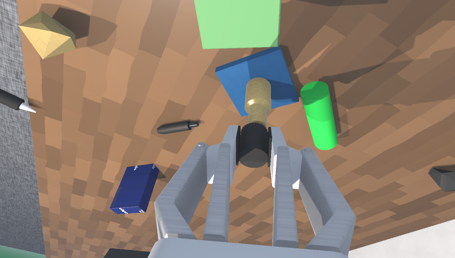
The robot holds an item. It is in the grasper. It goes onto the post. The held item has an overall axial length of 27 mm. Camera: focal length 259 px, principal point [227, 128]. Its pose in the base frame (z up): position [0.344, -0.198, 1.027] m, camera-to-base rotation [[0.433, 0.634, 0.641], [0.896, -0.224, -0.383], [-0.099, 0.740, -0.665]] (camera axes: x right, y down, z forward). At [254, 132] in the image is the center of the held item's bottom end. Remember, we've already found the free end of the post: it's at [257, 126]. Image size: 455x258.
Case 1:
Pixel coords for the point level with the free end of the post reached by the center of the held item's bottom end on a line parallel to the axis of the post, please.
[254, 127]
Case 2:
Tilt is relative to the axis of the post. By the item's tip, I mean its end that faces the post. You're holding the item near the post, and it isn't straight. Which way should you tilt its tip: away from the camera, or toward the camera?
toward
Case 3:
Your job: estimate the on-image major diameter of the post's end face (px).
19
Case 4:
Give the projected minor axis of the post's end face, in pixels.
13
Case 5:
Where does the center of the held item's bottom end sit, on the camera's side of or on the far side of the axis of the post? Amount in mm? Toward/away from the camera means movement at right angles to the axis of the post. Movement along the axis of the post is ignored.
0.7 mm to the far side
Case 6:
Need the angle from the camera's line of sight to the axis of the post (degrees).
47
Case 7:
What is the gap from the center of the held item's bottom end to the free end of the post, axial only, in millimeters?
6.1
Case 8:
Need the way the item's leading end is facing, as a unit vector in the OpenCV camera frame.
[0.11, -0.67, 0.74]
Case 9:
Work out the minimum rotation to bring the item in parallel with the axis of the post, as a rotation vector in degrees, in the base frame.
[2, 6, 0]
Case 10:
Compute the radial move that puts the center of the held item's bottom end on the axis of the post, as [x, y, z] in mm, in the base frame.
[0.2, 2.2, 0.0]
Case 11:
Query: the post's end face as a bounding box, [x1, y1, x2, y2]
[247, 120, 266, 132]
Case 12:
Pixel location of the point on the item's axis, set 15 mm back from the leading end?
[253, 146]
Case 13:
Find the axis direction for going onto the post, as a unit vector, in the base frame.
[0.00, 0.00, -1.00]
